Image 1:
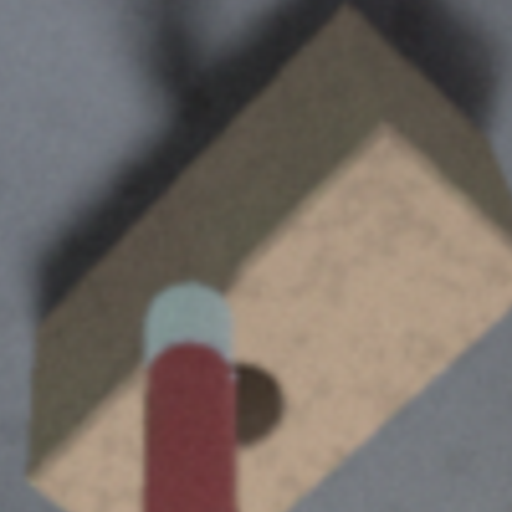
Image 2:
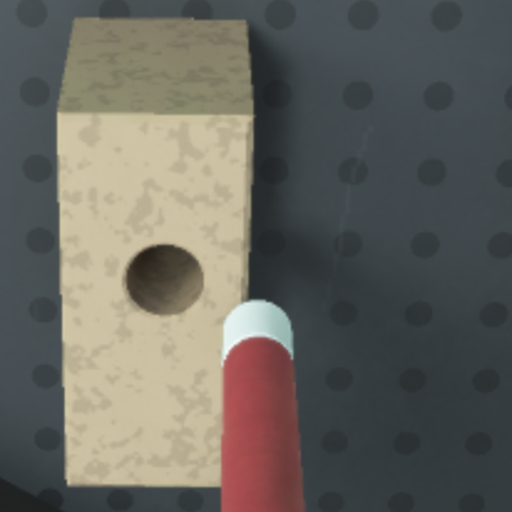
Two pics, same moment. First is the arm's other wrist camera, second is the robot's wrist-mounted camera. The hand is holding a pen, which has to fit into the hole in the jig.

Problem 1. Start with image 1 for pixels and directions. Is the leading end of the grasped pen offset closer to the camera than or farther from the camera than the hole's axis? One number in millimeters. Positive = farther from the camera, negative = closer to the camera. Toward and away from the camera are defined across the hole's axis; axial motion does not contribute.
-14.2

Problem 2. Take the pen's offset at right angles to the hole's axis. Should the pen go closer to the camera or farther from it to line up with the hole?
Farther

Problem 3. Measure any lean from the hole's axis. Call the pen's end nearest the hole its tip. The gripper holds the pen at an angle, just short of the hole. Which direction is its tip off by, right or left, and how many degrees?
Right, 2 degrees

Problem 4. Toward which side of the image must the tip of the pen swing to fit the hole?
Left

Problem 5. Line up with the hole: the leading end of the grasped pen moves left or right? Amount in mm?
right, 4.6 mm

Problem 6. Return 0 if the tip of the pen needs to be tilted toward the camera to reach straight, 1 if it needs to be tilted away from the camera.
1
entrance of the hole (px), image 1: (237, 406)
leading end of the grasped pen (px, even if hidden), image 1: (189, 318)
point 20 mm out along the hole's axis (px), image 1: (247, 488)
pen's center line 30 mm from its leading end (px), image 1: (190, 459)
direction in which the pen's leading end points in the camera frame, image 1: [0.05, -0.65, 0.76]
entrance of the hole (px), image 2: (165, 282)
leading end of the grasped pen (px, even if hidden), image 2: (257, 329)
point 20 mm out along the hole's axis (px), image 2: (162, 346)
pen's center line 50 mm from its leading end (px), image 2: (262, 491)
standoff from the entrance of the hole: 3.6 mm
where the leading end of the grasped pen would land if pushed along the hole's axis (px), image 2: (256, 318)
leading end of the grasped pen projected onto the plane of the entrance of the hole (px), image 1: (188, 305)
